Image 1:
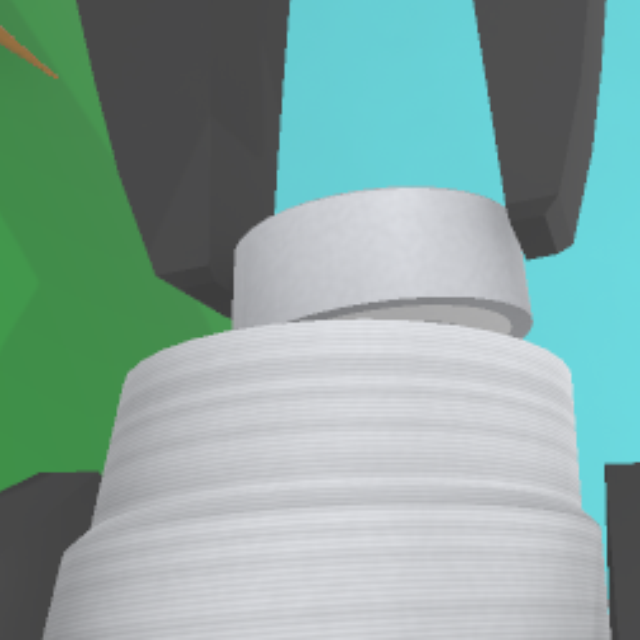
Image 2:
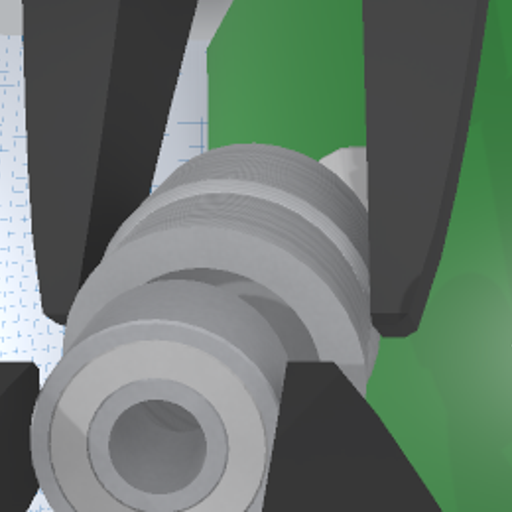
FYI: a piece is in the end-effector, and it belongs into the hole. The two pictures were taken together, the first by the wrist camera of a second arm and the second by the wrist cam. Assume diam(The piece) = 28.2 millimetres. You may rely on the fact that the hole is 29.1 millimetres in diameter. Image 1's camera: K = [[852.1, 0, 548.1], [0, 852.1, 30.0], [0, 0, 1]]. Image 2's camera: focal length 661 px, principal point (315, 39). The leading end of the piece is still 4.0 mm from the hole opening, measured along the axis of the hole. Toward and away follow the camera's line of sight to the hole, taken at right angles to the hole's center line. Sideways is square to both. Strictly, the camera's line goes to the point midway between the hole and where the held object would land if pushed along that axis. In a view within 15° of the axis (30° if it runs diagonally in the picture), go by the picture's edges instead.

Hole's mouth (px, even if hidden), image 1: (357, 394)
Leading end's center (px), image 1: (387, 346)
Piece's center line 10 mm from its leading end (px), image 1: (381, 246)
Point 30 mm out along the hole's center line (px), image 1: (376, 119)
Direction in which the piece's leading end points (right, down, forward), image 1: [0.16, 0.82, -0.55]
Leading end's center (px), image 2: (179, 390)
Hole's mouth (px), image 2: (210, 373)
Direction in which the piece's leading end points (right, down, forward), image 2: [0.03, -0.07, 1.00]
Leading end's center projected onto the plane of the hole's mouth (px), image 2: (189, 370)
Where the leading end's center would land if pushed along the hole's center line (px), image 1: (385, 390)
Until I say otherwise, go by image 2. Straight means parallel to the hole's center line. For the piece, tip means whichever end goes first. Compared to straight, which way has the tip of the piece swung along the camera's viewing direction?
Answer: Away from the camera
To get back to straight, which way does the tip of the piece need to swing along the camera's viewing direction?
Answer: Toward the camera
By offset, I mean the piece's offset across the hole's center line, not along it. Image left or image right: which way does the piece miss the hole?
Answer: Image left
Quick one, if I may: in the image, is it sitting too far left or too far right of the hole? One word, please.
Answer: left
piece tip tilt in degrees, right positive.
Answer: -3
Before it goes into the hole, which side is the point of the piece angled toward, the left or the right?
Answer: It's angled toward the left.
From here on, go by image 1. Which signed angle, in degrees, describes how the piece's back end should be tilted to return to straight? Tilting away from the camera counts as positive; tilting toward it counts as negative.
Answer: +3°
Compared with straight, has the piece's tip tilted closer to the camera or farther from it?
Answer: Farther from the camera.
